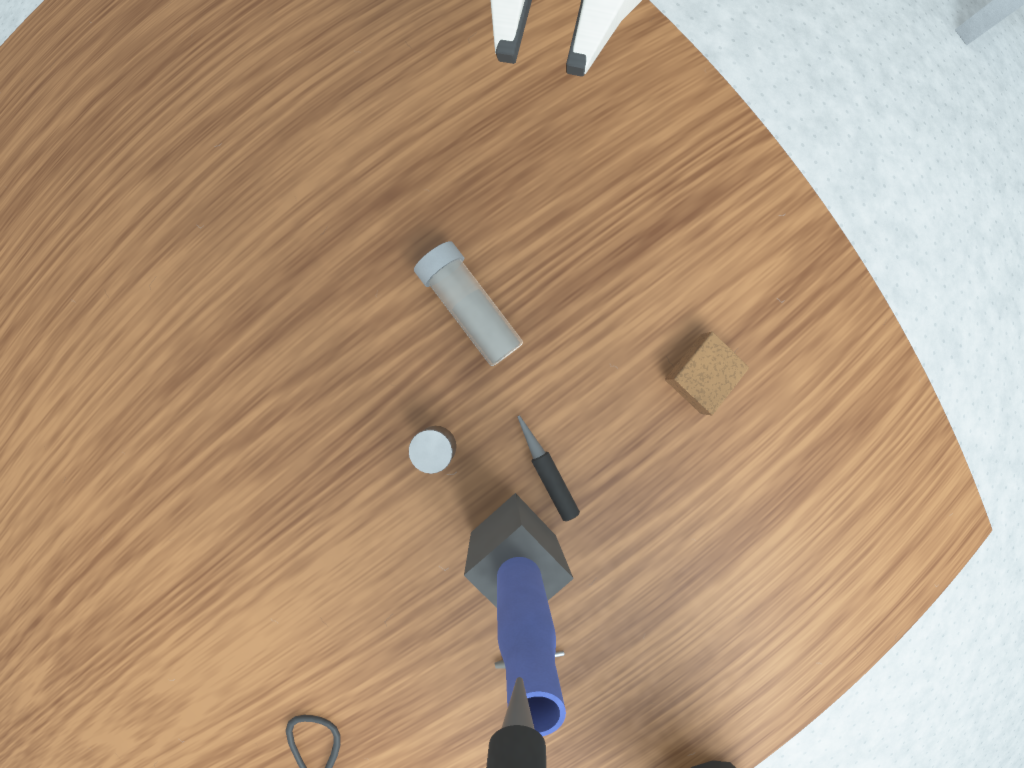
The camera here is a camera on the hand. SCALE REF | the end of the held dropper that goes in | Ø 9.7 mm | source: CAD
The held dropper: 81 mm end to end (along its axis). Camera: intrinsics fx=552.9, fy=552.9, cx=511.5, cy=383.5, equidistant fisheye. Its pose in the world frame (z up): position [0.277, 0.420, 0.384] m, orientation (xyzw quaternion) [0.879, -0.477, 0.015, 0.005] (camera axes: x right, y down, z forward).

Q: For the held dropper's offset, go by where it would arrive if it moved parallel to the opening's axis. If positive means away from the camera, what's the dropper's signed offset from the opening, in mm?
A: -20.9 mm
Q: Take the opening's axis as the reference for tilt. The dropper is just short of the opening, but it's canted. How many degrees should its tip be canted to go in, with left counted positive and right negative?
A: +4°
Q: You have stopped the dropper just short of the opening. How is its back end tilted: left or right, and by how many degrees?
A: Left, 4°
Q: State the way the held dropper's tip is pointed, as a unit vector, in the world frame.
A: [0.06, -0.03, -1.00]
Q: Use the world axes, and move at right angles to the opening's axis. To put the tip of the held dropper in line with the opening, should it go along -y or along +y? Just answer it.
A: -y
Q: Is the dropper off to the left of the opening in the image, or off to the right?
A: It's off to the left.
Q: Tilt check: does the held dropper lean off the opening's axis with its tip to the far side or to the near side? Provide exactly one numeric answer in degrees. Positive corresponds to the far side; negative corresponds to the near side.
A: -1
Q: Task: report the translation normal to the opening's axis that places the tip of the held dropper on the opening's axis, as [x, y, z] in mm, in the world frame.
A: [-13.8, -16.2, 0.0]
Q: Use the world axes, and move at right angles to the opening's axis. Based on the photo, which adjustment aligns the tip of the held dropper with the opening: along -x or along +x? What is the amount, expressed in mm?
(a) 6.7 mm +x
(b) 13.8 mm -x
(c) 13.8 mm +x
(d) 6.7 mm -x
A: b
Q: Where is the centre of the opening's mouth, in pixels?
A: (536, 714)
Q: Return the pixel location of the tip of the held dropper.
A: (519, 679)
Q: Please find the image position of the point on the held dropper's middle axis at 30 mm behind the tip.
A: (517, 741)
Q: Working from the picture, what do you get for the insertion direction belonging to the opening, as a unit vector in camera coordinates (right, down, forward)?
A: [-0.03, 0.01, 1.00]
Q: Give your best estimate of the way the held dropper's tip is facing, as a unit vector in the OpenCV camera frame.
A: [0.03, -0.02, 1.00]
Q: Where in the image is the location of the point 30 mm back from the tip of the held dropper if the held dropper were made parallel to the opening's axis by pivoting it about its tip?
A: (524, 739)
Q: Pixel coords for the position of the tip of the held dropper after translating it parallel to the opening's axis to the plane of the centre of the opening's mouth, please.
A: (518, 662)
